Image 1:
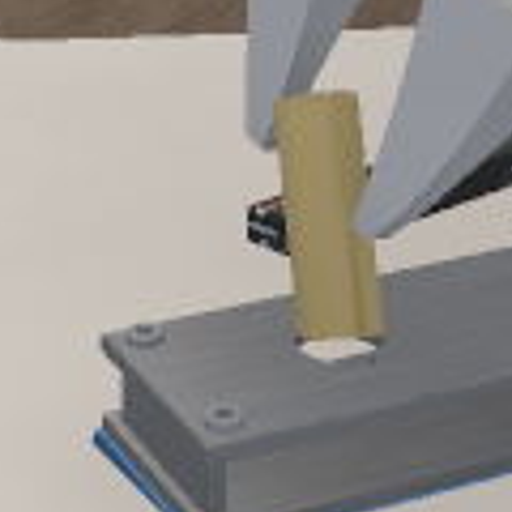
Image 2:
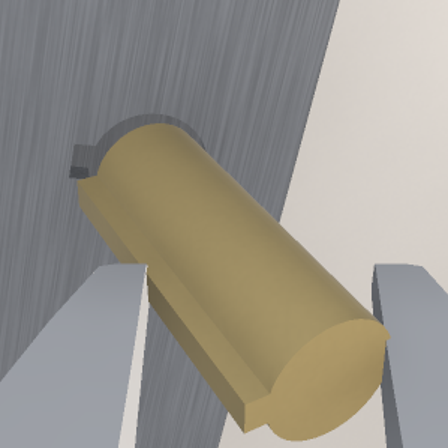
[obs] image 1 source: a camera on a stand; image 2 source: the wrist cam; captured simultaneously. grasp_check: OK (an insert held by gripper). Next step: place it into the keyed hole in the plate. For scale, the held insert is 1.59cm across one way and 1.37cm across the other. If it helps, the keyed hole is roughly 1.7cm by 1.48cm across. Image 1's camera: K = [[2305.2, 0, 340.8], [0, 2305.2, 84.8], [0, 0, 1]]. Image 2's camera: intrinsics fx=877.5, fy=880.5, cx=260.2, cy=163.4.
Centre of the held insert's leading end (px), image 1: (339, 330)
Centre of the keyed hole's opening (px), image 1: (339, 340)
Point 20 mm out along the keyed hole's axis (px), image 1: (342, 231)
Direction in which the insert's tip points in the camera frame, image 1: [0.11, 0.99, 0.11]
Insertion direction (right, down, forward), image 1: [-0.03, 0.93, 0.37]
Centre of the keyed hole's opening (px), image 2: (149, 168)
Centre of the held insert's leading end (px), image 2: (148, 174)
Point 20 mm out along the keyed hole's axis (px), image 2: (176, 256)
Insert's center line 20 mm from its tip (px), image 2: (228, 264)
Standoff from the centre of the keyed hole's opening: 0.2 cm
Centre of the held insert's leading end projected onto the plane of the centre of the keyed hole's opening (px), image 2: (146, 165)
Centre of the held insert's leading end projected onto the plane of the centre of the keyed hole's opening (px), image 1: (339, 341)
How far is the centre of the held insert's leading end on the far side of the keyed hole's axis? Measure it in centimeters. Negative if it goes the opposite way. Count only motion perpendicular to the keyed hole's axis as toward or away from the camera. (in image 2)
0.0
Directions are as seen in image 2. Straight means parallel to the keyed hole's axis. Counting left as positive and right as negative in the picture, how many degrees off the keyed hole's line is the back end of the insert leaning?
-15°
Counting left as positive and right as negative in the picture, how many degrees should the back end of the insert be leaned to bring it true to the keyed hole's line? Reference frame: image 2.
15°
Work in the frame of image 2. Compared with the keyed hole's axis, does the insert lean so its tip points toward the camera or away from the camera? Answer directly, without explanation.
Toward
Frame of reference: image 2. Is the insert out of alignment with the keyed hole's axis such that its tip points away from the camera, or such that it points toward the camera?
Toward
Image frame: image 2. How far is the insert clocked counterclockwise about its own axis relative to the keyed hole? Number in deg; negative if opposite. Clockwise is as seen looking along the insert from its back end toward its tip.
13
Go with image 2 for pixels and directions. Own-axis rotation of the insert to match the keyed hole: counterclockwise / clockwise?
Clockwise
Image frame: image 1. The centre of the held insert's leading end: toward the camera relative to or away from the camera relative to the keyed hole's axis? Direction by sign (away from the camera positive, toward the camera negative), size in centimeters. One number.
-0.1
